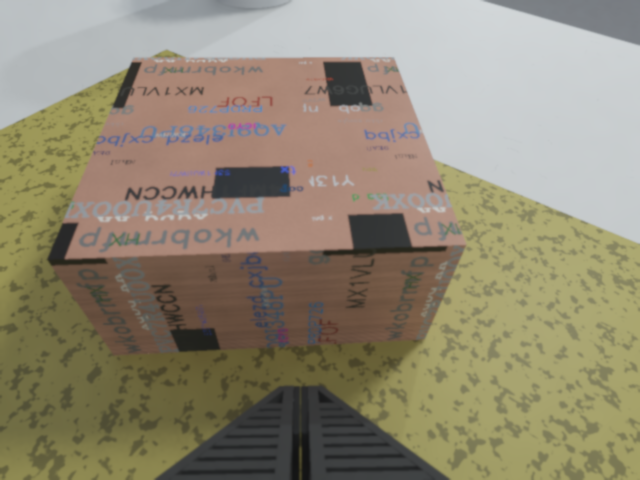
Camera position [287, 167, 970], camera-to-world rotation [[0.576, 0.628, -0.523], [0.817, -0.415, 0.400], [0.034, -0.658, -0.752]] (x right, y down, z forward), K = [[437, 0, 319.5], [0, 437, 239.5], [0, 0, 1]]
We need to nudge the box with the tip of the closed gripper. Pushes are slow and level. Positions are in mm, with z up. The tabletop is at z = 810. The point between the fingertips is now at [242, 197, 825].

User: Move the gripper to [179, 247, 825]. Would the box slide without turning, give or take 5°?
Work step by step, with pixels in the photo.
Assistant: The push goes from [300, 406] to [314, 227].
In the photo, it goes mostly up.
The center of mass is at [269, 189]. Projected to the push's height, it's at [271, 213].
The push's line passes right of the center of mass.
Pushing up, right of the center of mass, turns it counterclockwise.
Answer: No

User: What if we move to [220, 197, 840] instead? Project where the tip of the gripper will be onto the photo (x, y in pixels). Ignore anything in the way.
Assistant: [262, 331]

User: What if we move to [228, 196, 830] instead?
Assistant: [273, 367]
